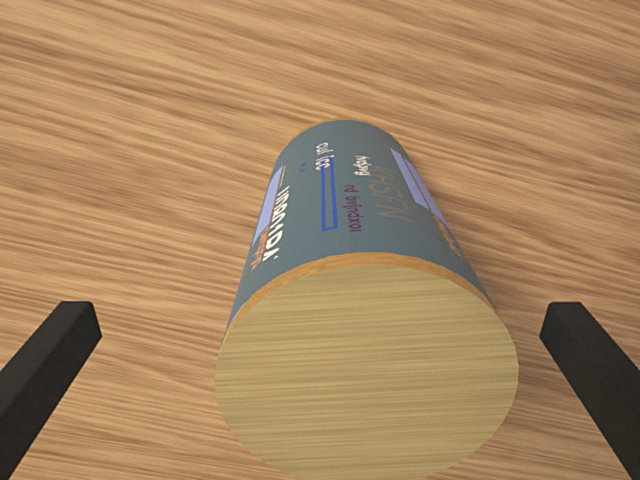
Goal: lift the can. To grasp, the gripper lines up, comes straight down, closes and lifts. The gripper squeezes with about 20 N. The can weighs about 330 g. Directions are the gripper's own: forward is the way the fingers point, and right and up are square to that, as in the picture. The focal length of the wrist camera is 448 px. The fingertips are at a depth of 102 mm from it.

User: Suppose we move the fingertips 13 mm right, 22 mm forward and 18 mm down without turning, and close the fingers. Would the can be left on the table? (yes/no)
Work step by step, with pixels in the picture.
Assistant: Open fingertips: (191, 318) and (536, 318)
Their height above the table: 89 mm
Way in: clear.
The fingers overlap it by 33 mm from their tips.
Width at the pads: 65 mm
Once gripped, the pads press on it head-on.
Weight: about 330 g
Center of mass: (349, 255), 5 mm horizontally from the middle of where it's gripped
The pads can hold that.
Answer: no
